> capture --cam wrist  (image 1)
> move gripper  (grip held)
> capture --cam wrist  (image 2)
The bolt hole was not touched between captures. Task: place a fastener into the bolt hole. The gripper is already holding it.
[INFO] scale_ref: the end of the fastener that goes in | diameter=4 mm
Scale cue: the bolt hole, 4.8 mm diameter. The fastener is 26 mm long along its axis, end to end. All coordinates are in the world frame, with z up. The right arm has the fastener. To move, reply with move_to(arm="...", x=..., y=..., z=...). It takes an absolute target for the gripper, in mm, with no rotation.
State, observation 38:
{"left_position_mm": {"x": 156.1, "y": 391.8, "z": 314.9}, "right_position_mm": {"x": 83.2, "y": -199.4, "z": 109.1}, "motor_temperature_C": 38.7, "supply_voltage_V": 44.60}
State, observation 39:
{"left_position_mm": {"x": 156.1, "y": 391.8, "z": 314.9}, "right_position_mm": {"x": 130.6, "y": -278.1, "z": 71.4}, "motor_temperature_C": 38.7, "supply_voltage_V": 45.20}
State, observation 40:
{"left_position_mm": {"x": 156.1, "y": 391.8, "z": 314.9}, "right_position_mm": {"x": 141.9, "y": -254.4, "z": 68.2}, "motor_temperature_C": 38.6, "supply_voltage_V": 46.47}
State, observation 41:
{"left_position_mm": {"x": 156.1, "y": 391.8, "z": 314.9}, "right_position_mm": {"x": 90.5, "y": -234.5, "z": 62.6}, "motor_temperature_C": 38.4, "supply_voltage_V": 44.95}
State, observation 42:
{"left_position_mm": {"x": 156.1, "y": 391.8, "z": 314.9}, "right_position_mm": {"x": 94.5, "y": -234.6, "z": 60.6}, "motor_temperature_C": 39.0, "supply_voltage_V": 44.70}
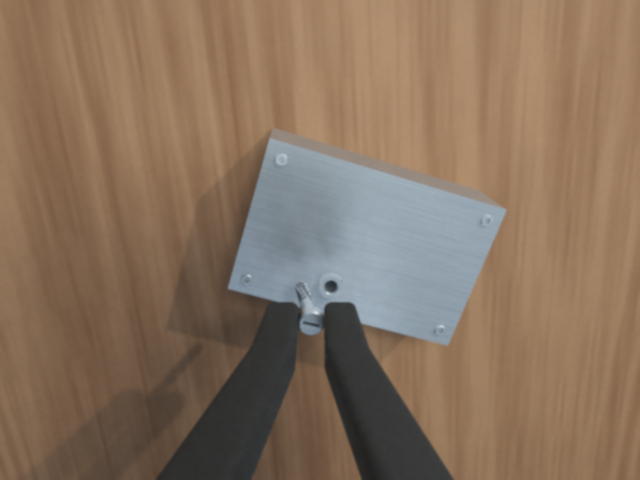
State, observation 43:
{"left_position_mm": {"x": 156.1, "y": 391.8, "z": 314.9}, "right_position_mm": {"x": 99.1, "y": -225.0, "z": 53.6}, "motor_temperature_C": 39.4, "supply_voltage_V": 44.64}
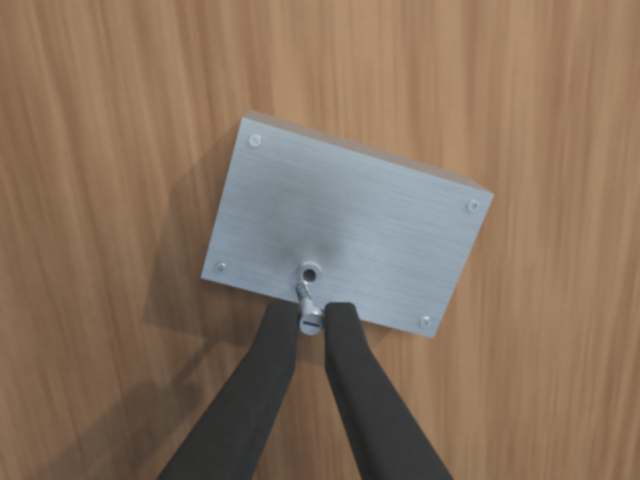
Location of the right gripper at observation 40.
{"x": 141.9, "y": -254.4, "z": 68.2}
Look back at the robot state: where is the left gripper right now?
{"x": 156.1, "y": 391.8, "z": 314.9}
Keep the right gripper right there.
move_to(arm="right", x=99.1, y=-225.0, z=53.6)
